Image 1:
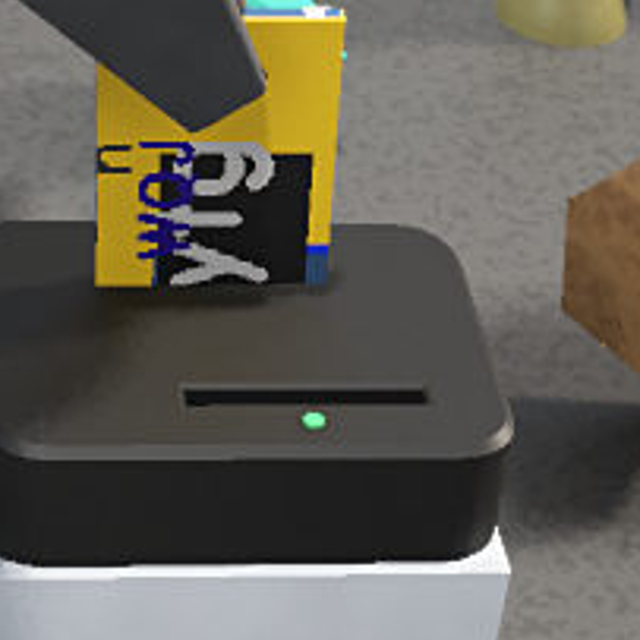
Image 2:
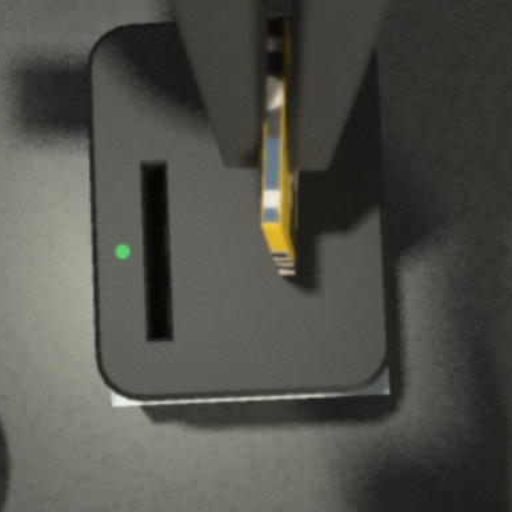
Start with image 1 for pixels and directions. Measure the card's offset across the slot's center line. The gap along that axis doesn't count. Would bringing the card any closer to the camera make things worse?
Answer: No
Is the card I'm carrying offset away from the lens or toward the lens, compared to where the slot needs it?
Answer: It's offset away from the lens.
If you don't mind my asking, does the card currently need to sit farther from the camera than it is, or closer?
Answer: closer
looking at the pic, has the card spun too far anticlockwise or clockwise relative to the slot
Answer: clockwise
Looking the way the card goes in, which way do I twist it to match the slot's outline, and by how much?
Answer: Counterclockwise, 4°
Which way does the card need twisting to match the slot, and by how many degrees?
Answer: Counterclockwise, 4°
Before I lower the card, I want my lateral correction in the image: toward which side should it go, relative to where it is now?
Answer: The right.
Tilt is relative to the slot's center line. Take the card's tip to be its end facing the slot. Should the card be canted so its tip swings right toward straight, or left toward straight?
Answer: Left
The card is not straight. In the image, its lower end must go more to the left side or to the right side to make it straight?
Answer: left
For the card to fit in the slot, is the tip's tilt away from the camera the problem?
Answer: Yes
